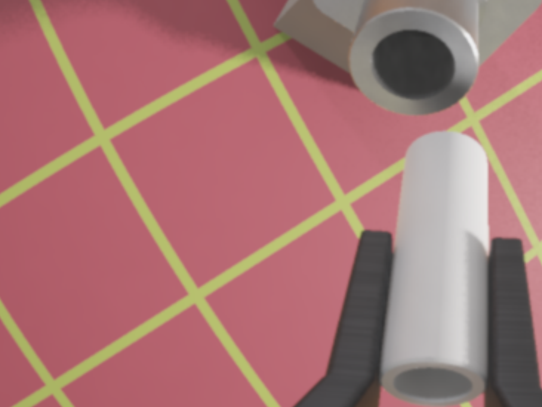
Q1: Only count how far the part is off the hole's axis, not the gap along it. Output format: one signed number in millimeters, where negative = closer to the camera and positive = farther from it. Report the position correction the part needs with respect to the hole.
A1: -16.3
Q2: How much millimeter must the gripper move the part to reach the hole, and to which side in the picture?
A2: 8.7 mm to the left
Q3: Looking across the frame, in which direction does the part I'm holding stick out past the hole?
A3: To the right.
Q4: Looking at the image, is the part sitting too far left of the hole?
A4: No
